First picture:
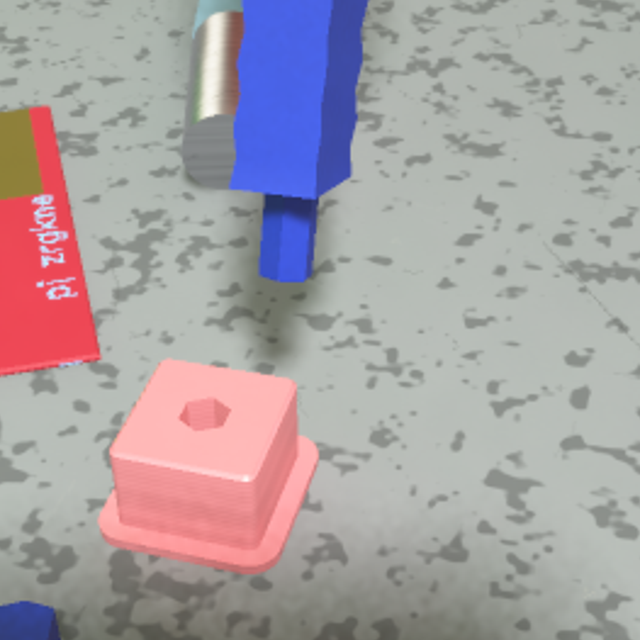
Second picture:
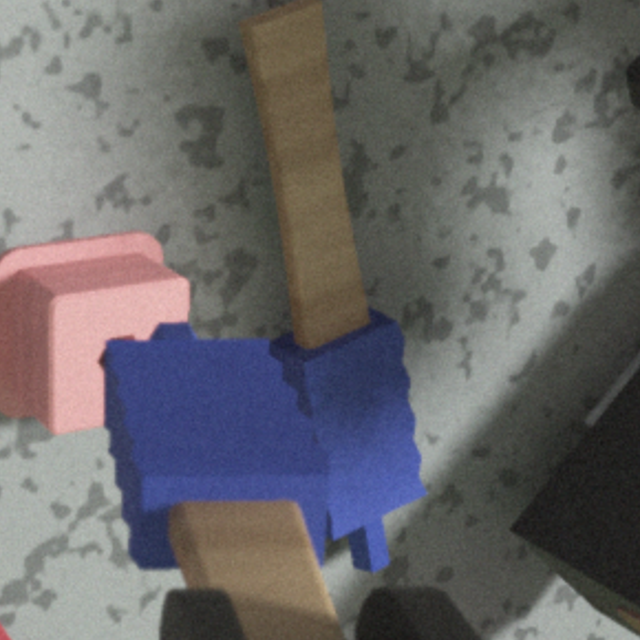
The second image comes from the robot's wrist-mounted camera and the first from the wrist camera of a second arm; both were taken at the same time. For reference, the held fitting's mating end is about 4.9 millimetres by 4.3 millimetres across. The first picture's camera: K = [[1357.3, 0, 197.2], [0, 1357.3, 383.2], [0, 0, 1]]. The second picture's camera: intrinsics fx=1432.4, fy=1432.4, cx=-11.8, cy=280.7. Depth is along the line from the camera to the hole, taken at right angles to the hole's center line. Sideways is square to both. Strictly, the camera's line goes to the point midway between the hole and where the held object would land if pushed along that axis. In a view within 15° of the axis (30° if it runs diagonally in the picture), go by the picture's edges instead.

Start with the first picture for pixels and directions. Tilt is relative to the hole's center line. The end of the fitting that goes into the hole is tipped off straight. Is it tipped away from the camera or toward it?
toward
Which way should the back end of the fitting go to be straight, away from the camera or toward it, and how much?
Toward the camera, 21 degrees.
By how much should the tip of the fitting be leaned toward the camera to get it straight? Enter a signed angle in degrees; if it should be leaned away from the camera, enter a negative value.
-21°
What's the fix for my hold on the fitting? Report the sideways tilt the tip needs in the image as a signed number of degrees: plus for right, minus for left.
7°
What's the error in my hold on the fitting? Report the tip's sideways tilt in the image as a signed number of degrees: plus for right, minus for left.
-7°
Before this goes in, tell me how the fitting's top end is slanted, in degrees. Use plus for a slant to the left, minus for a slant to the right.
-7°
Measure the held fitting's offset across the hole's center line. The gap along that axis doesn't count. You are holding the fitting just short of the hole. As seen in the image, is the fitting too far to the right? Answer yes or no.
Yes
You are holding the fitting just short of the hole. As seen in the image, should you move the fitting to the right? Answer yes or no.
No
